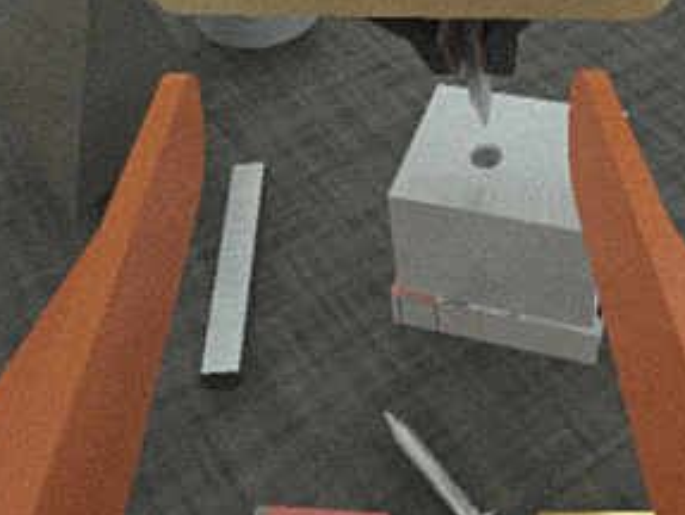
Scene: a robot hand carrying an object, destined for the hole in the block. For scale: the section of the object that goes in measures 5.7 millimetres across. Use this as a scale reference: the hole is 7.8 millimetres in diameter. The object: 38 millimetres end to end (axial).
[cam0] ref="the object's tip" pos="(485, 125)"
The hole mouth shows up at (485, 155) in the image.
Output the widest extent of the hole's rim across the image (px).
31 px

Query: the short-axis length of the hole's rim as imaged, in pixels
21 px

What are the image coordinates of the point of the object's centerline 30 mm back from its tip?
(469, 25)

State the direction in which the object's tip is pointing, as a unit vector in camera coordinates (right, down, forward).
[0.15, 0.82, 0.55]

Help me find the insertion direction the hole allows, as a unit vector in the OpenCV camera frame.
[0.05, 0.79, 0.61]

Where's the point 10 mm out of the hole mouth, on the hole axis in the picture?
(484, 125)

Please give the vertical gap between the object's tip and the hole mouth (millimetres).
8 mm

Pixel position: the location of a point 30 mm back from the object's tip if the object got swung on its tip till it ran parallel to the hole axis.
(483, 29)

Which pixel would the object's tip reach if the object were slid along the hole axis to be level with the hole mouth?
(486, 150)

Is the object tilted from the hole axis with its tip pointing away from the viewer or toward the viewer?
toward

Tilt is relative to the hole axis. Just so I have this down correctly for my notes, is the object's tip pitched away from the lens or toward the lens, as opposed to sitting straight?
Toward

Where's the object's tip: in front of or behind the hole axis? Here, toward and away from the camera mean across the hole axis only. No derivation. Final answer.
behind

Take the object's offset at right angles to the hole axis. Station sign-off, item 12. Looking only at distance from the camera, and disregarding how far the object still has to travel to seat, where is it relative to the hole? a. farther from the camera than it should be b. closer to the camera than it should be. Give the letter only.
a

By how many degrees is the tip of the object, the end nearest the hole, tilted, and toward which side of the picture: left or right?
6.0° to the right
